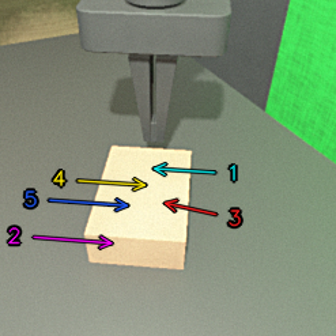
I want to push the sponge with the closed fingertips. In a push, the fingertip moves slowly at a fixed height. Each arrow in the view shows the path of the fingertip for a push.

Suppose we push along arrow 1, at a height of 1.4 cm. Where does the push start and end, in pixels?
From (214, 172) to (154, 168)

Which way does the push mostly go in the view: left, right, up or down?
left

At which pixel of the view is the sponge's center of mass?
(144, 202)

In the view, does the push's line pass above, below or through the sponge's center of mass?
Above it

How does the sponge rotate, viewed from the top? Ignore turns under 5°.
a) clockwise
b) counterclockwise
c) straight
b
